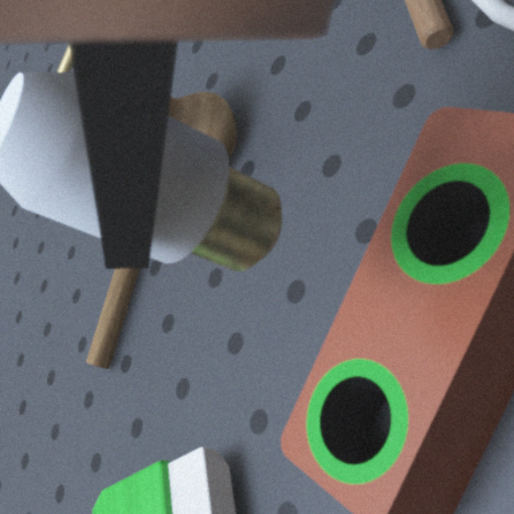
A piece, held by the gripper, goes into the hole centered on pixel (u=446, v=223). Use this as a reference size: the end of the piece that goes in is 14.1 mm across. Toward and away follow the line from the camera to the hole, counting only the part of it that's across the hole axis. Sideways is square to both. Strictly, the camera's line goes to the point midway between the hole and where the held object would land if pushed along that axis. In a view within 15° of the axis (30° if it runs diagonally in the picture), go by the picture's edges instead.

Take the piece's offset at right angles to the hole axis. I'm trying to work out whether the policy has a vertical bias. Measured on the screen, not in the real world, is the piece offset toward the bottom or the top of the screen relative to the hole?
Bottom
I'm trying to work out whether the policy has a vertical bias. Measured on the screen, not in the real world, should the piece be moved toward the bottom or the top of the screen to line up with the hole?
Top
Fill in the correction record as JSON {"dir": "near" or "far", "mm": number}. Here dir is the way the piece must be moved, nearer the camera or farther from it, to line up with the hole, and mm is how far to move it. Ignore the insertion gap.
{"dir": "near", "mm": 8.8}
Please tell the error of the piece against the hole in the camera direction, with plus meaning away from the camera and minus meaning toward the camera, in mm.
+8.8 mm
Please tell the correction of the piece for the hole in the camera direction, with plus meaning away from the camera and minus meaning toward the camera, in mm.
-8.8 mm
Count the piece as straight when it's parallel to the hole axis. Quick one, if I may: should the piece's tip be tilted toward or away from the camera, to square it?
Away
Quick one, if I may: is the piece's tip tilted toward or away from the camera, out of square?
Toward
